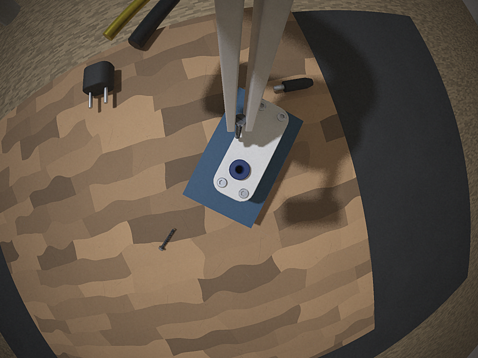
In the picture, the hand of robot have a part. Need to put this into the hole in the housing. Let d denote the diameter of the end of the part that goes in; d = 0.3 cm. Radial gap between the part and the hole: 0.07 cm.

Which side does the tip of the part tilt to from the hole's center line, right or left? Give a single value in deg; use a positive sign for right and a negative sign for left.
0
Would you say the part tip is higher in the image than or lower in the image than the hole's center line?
Higher
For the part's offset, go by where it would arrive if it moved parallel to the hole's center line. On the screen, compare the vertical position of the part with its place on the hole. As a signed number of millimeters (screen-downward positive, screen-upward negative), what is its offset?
-18.4 mm
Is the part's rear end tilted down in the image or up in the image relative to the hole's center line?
Up
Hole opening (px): [239, 169]
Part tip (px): [237, 136]
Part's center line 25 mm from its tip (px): [240, 119]
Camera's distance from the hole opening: 12.3 cm
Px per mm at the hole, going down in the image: 1.8
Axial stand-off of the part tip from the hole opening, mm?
Hard to tell when looking along the axis: about 0 to 8 mm. A look from the side would settle it.
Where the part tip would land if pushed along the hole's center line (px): [237, 137]
